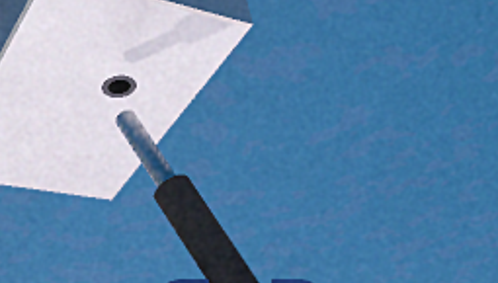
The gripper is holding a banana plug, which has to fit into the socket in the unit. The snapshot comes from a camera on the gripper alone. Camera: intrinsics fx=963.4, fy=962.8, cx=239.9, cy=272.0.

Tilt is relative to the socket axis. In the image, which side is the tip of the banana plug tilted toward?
Left
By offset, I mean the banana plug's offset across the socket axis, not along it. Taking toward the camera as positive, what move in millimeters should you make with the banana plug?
-5.0 mm
